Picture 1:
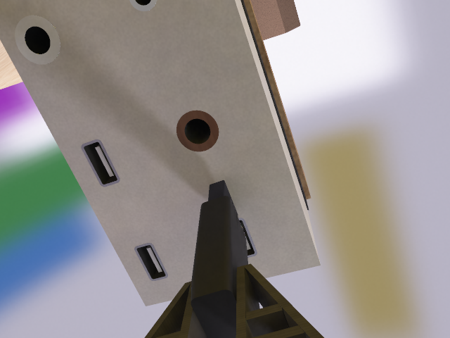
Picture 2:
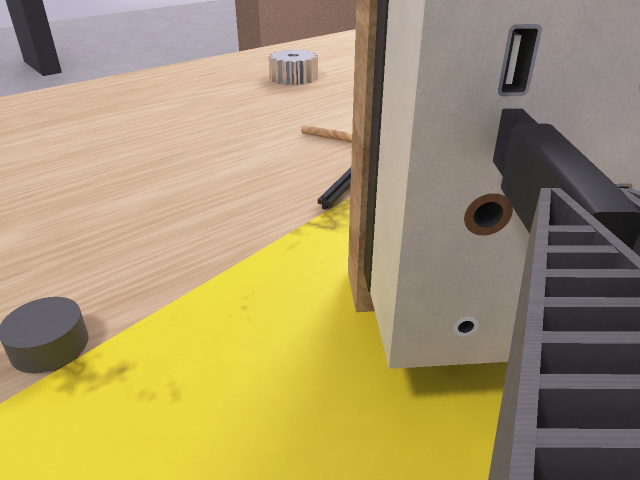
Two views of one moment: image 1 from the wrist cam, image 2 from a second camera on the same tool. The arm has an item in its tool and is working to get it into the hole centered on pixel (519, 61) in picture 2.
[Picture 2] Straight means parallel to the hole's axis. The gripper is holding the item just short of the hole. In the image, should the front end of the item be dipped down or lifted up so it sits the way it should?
up
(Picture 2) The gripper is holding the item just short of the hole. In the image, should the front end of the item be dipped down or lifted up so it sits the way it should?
up
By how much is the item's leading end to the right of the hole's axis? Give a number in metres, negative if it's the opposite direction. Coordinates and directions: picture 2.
-0.0002
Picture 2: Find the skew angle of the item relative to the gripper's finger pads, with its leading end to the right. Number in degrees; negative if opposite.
0
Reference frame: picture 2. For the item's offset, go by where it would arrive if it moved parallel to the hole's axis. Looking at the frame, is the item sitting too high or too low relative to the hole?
Too low
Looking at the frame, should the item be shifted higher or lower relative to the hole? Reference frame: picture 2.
Higher
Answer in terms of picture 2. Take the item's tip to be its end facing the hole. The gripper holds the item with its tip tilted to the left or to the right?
The tip is tilted to the right.
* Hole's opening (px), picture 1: (240, 239)
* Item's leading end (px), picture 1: (223, 199)
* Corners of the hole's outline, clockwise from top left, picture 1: (225, 223), (241, 219), (255, 253), (239, 257)
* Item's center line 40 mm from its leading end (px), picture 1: (223, 298)
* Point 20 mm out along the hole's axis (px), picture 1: (236, 282)
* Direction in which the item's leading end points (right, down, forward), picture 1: [0.00, -0.38, 0.92]
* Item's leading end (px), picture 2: (507, 135)
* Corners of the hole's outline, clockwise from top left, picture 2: (513, 28), (538, 28), (524, 92), (500, 92)
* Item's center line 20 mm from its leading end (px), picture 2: (539, 175)
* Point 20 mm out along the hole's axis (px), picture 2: (565, 93)
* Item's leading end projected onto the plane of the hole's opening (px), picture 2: (503, 132)
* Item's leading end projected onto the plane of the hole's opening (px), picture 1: (224, 196)
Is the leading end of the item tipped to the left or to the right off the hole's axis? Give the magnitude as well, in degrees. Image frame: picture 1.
Left, 5°
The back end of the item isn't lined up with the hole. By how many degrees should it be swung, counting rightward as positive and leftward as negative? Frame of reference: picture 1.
-5°
